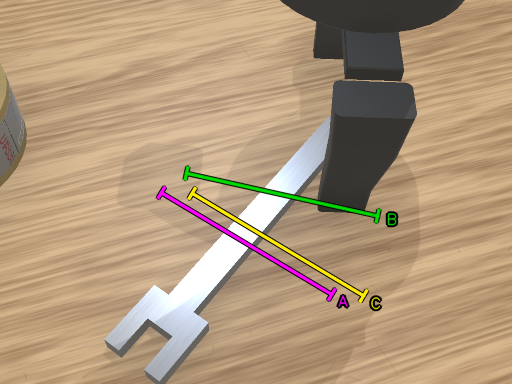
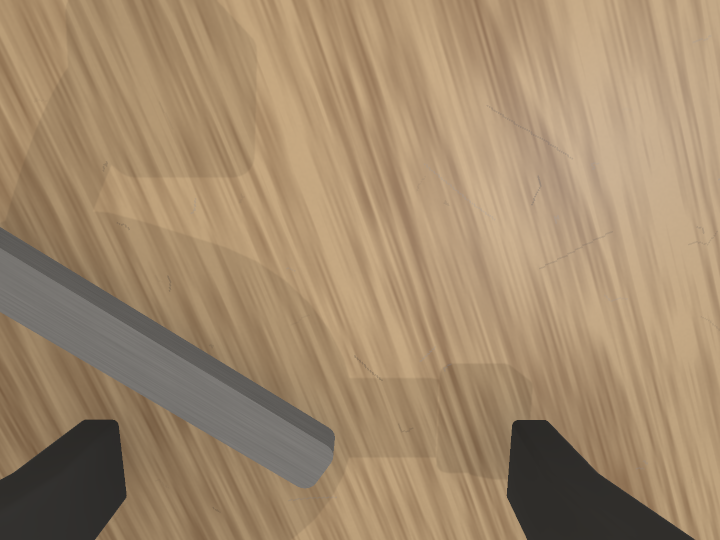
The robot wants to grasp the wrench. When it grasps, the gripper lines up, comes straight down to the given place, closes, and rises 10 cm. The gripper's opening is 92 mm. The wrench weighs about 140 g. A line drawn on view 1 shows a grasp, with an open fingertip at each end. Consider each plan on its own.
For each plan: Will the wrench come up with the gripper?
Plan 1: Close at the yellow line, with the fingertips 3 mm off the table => Yes
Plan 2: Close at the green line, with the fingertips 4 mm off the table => Yes
